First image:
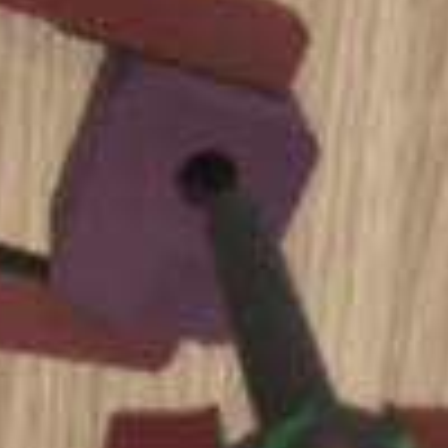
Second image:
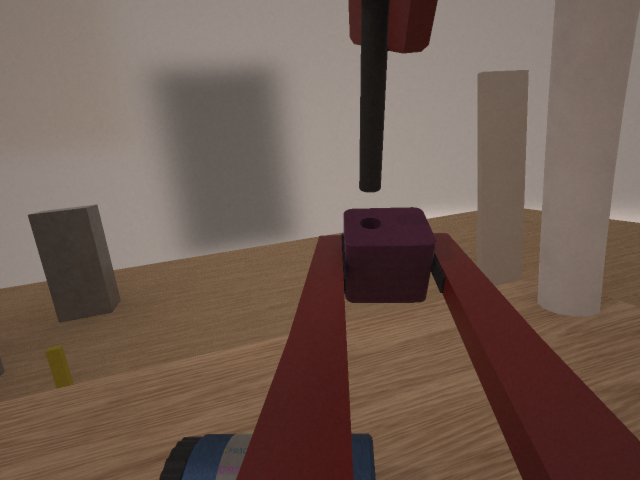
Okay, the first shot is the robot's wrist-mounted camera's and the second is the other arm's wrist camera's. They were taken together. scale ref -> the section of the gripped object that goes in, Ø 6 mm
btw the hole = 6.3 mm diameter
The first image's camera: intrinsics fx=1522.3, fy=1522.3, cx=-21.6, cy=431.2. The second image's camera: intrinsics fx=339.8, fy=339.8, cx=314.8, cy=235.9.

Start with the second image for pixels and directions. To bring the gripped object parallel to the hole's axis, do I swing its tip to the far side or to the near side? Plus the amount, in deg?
1° to the far side
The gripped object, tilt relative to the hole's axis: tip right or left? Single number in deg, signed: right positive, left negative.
1
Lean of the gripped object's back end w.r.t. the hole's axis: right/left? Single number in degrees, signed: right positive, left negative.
-1
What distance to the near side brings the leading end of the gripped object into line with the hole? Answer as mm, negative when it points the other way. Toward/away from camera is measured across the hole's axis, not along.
1.4
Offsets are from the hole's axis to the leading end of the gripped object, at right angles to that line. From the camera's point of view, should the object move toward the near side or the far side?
Toward the near side.
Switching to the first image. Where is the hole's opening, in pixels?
(208, 181)
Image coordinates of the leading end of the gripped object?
(235, 222)
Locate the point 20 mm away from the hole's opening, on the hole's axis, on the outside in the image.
(228, 263)
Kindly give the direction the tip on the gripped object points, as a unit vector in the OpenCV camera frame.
[0.03, -0.49, 0.87]
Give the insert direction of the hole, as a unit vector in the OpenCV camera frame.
[0.04, -0.49, 0.87]
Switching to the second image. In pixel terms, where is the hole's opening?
(370, 223)
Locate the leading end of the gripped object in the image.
(369, 187)
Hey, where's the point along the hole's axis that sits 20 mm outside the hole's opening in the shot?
(373, 157)
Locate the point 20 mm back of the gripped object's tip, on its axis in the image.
(372, 113)
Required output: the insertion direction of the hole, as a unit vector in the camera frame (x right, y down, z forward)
[0.05, 0.83, 0.55]
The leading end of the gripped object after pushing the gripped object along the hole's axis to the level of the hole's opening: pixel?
(368, 220)
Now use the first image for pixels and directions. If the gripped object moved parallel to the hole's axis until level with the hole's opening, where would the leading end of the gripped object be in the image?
(224, 181)
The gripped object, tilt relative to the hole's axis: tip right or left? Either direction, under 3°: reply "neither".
neither
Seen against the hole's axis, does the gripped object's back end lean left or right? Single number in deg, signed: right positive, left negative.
1
